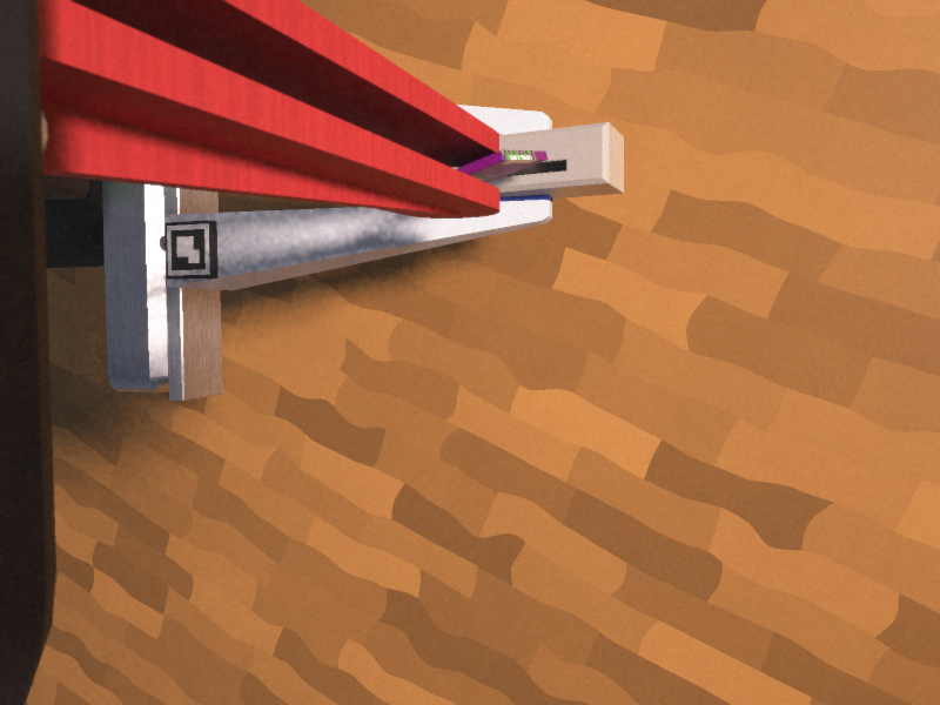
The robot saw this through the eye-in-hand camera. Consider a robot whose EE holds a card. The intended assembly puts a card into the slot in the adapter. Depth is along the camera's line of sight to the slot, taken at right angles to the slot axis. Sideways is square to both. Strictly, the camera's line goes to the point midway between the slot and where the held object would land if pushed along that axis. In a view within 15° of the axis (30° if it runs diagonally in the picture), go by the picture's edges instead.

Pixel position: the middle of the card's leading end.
(502, 172)
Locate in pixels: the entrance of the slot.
(520, 169)
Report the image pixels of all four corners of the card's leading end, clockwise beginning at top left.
(458, 185), (545, 150), (548, 159), (461, 193)
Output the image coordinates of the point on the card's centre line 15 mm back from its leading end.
(480, 174)
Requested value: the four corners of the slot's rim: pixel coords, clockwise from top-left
(477, 168), (566, 159), (566, 170), (477, 179)
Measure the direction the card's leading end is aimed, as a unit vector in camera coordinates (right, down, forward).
[0.38, -0.24, 0.90]
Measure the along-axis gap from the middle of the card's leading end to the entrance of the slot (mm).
13
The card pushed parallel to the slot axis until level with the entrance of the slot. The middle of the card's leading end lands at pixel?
(520, 181)
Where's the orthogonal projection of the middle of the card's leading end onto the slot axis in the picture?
(501, 160)
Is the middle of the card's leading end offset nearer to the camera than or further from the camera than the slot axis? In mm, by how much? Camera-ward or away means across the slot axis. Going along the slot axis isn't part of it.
2 mm nearer
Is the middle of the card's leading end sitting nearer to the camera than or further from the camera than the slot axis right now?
Nearer
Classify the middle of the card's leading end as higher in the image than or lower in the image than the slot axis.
Lower
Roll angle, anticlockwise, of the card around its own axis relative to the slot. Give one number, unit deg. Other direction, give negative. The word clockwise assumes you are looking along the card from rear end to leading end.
15
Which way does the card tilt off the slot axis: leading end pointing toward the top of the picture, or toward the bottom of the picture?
Up
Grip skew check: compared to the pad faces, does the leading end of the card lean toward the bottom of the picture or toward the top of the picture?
Up
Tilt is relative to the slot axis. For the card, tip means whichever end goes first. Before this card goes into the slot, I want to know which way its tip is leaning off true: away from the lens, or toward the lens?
Away from the lens
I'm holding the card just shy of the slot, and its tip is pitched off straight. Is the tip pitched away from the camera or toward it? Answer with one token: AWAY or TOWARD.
AWAY
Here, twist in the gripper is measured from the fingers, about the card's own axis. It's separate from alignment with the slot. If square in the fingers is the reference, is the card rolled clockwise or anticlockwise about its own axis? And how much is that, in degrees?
15° anticlockwise
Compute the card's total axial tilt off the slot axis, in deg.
11
